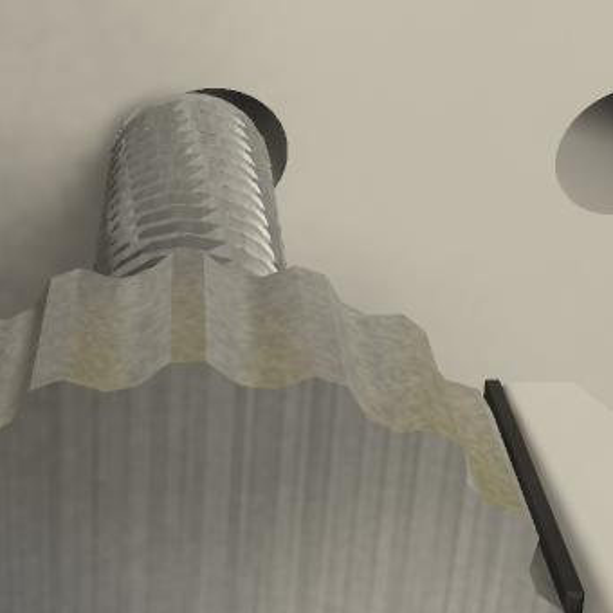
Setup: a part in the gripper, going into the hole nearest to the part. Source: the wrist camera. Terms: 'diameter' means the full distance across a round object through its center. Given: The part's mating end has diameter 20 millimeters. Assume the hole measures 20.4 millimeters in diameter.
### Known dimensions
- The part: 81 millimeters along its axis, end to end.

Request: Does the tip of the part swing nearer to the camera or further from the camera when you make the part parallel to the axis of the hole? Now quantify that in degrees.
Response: 9.4 degrees nearer
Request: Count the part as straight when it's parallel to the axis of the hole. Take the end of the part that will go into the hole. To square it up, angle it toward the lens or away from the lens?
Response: Toward the lens
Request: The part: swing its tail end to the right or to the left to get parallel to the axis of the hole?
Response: right
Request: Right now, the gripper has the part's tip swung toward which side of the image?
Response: Right
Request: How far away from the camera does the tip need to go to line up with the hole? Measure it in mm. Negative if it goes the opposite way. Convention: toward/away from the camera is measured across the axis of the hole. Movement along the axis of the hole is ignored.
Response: 4
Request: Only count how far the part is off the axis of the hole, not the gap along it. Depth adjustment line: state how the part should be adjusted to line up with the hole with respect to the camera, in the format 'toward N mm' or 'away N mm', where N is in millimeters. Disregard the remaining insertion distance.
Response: away 4 mm
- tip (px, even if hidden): (189, 164)
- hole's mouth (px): (209, 156)
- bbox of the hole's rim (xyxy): [131, 88, 287, 220]
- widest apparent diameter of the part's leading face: 147 px
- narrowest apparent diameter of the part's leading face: 134 px
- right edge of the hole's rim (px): (287, 143)
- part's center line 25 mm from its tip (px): (189, 261)
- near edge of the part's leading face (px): (178, 96)
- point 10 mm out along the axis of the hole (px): (217, 200)
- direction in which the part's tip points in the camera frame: [-0.01, -0.38, 0.92]
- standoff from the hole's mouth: 7 mm
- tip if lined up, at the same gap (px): (215, 187)
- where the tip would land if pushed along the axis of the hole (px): (184, 133)
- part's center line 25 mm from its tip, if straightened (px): (208, 291)
